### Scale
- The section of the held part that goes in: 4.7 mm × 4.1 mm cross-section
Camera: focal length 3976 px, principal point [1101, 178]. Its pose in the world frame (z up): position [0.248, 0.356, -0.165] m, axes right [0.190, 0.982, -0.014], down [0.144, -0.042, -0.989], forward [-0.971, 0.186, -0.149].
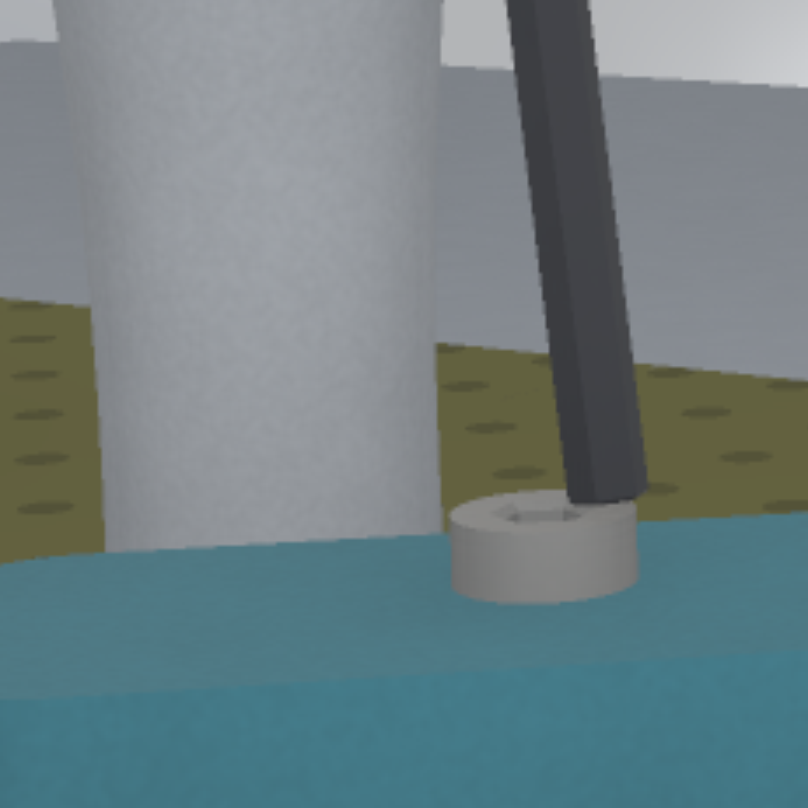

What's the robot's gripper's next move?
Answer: Swing the held part's upper end 5 degrees to the right and 4 degrees toward the viewer, pivoting on its leading end. Roll it 9 degrees clockwise, as seen from its upper end. Shift the held part 4 mm to the left. Then push it straight in.

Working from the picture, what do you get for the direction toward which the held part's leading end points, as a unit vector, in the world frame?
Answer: [0.08, 0.08, -0.99]

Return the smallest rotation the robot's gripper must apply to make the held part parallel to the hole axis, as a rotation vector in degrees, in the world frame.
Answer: [-5, 5, 0]
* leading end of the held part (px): [609, 499]
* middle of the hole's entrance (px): [543, 510]
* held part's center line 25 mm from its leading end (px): [555, 63]
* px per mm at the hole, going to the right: 17.8
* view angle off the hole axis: 77 degrees

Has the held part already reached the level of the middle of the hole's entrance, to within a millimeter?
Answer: yes
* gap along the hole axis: 0 mm
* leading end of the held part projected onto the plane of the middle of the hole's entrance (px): [609, 506]
